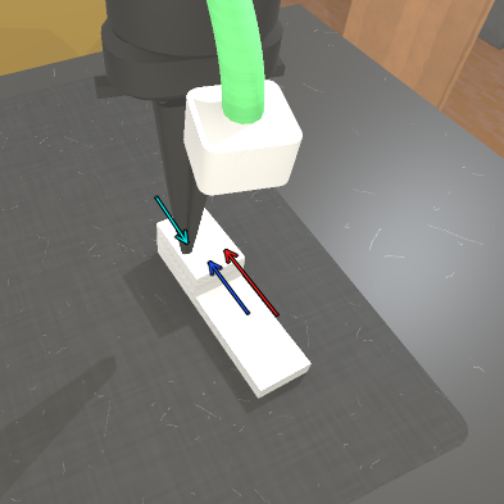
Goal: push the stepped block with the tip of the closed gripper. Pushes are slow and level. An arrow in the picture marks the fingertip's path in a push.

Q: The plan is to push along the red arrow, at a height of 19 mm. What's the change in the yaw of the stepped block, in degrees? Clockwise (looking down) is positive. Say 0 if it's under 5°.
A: -20
